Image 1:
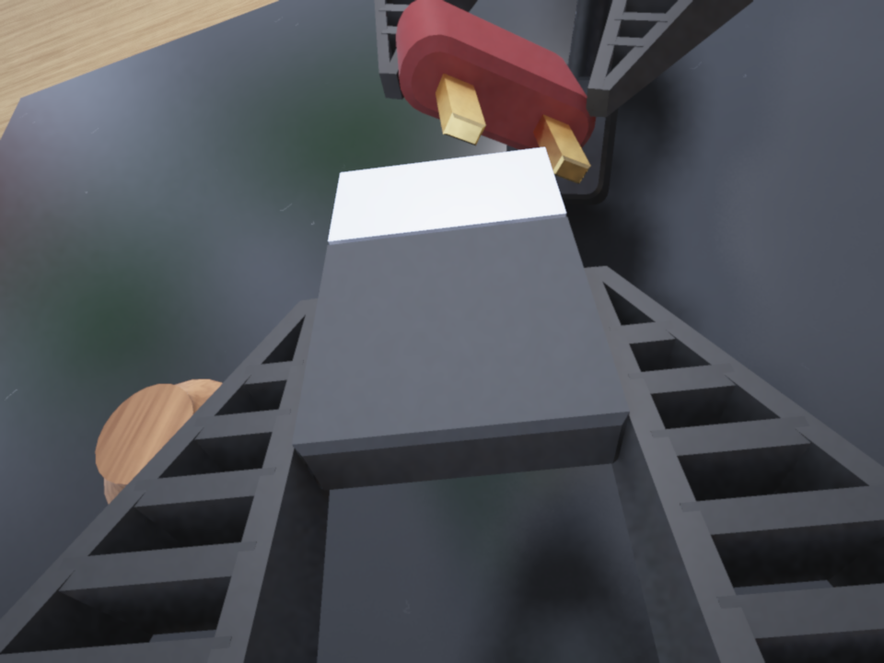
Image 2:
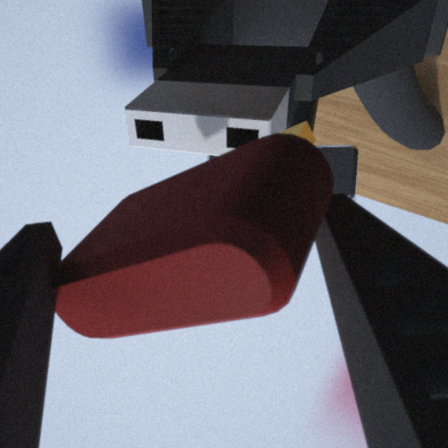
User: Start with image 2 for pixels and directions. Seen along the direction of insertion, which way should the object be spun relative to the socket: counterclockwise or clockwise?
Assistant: It should be spun clockwise.
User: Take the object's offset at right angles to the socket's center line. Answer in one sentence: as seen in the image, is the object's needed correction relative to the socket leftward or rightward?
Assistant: Its needed correction is leftward.
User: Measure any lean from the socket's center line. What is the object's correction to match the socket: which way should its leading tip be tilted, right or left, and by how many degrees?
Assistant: Left, 3 degrees
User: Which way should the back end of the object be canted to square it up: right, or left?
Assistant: It should be canted right.
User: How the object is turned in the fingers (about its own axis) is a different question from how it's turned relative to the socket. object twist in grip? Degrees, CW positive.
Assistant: -28°
